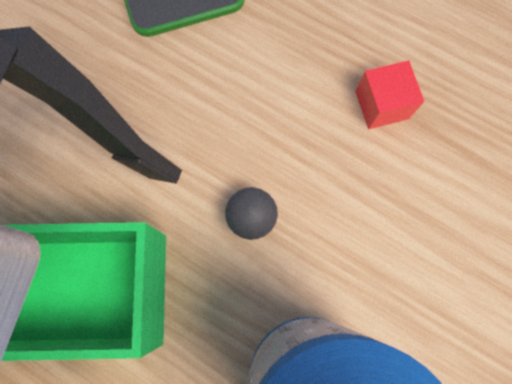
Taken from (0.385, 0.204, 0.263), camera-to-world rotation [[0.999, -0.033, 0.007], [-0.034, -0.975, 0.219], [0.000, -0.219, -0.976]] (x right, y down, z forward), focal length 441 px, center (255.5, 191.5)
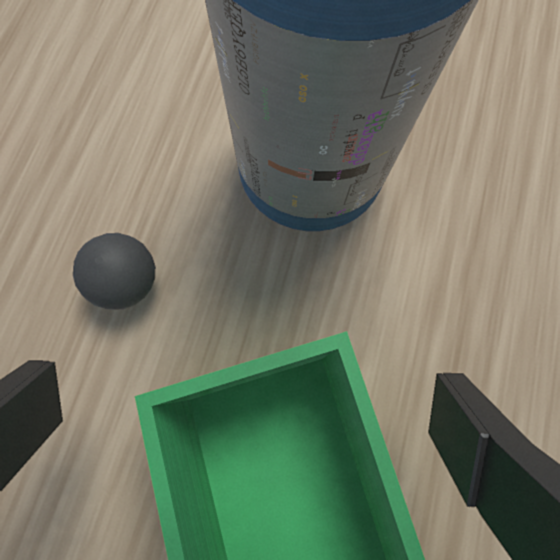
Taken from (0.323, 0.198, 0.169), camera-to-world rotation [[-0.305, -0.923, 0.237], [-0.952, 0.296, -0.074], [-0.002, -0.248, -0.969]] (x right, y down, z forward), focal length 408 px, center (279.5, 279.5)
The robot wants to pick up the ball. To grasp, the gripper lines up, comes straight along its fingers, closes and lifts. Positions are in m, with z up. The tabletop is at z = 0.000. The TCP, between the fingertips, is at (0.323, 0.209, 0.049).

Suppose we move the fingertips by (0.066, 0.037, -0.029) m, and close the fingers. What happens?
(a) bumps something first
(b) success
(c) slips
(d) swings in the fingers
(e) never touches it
b

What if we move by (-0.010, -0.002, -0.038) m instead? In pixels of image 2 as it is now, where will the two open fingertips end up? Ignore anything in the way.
(123, 415) and (410, 424)

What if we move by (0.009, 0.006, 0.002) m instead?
(29, 367) and (402, 378)

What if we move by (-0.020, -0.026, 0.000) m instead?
(166, 431) and (547, 443)
